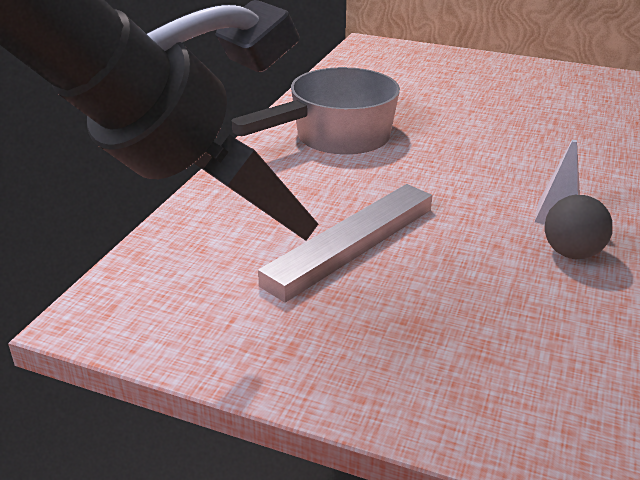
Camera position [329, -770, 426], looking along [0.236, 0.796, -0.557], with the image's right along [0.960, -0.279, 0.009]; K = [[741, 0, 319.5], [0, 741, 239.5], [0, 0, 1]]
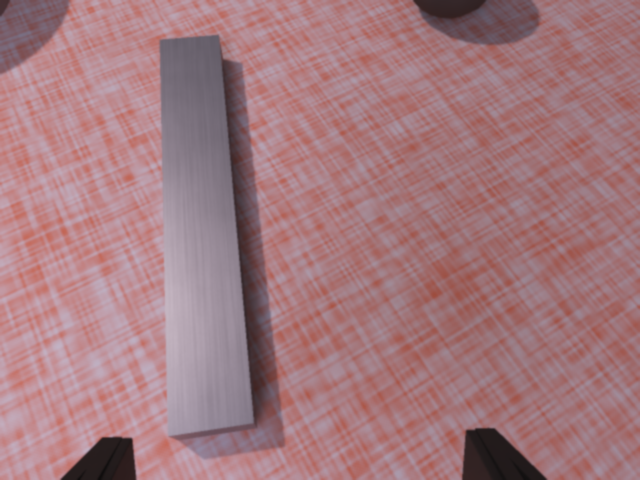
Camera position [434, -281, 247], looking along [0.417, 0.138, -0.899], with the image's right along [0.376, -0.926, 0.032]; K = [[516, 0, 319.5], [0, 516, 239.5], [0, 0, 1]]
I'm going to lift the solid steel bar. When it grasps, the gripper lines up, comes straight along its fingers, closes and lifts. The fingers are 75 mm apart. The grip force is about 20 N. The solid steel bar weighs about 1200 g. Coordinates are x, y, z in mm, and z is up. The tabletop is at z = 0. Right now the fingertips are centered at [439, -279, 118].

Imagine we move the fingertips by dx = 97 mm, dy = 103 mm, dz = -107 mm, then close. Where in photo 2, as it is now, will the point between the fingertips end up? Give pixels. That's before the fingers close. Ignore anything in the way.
[192, 205]

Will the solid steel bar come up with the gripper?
Yes.
